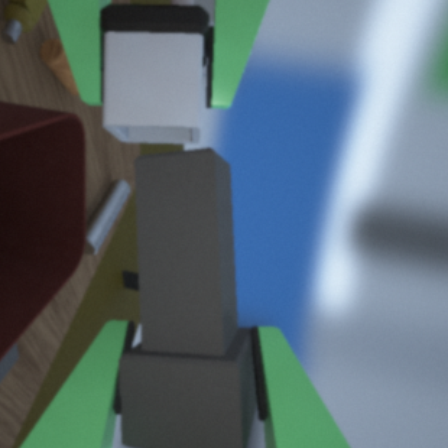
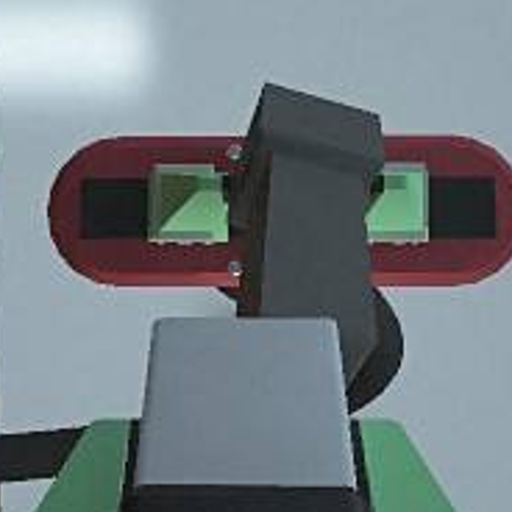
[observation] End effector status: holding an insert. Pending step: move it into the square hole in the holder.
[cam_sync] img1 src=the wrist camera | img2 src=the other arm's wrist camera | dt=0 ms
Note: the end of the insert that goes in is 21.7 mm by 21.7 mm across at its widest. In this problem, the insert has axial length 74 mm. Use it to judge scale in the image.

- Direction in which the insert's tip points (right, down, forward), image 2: [-0.09, 0.64, -0.77]
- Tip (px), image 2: (299, 367)

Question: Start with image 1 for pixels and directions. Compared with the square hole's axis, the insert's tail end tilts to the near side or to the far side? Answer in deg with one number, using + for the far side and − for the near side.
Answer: -4.5

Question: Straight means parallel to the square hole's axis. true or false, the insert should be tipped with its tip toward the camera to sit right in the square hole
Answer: true
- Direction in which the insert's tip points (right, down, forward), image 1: [-0.04, -1.00, 0.04]
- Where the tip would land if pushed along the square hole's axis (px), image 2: (302, 408)
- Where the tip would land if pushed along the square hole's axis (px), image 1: (186, 128)
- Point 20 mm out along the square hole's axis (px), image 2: (244, 277)
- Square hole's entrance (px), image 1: (156, 135)
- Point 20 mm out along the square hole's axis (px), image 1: (154, 198)
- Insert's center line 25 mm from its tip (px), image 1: (189, 246)

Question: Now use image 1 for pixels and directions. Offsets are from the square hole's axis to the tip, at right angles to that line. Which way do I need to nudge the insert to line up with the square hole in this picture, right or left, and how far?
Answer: Left, 9.1 mm

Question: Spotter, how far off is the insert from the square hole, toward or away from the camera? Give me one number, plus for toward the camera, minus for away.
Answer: +12.4 mm

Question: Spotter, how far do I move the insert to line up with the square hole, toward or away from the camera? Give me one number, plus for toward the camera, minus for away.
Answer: -12.4 mm
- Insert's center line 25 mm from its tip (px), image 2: (300, 272)

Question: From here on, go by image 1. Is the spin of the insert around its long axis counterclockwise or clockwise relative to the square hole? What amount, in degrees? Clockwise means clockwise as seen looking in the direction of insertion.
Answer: 15.8 deg counterclockwise

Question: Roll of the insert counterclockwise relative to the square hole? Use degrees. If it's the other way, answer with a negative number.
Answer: 15.8
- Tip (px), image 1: (185, 158)

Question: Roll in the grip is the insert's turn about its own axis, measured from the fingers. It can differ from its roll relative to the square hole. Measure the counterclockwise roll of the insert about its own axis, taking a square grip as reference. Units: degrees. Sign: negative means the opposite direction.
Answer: 16.0

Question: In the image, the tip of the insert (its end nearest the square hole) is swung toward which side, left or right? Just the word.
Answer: left
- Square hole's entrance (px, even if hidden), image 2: (244, 370)

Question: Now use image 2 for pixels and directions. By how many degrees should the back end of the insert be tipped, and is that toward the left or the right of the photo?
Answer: 4.2°, toward the left.

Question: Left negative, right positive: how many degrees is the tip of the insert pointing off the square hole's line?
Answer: -4.2°
